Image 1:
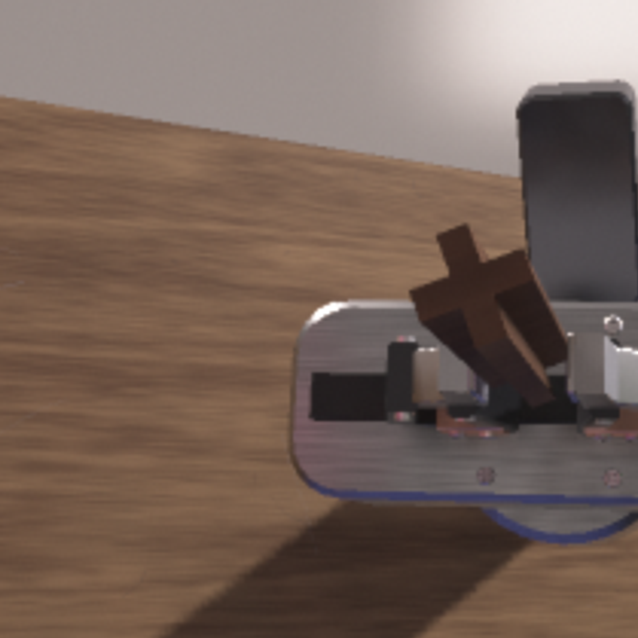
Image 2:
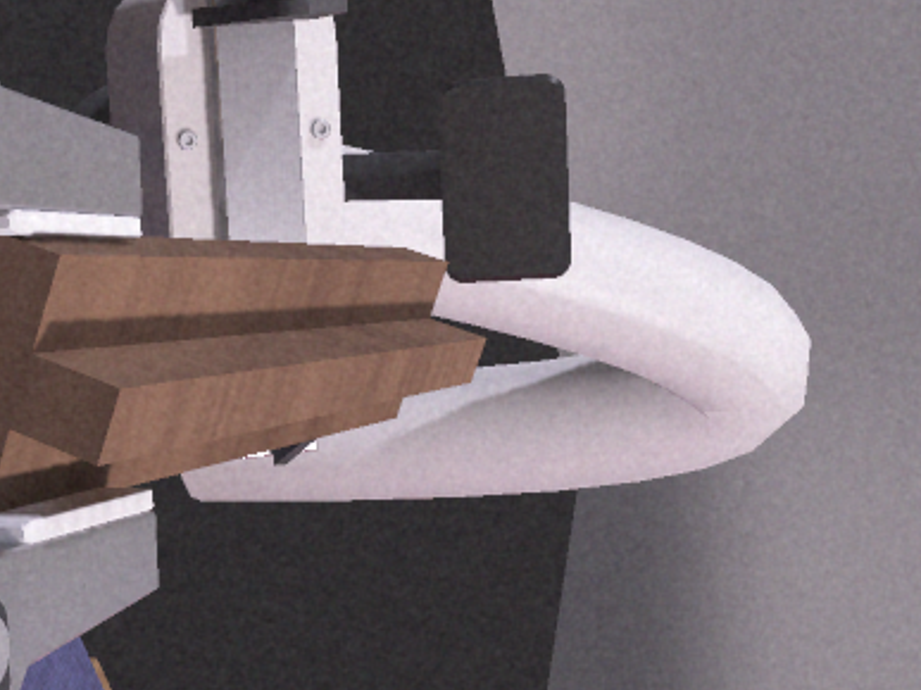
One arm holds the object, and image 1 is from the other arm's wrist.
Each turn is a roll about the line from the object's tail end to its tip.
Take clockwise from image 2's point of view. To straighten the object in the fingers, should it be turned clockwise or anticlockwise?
Anticlockwise
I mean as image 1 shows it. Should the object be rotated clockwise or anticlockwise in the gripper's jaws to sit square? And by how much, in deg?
Clockwise, 21 degrees
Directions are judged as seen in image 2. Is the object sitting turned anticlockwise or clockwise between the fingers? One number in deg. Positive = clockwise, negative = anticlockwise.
21
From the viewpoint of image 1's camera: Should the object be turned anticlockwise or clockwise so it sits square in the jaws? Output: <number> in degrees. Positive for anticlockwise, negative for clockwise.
-21
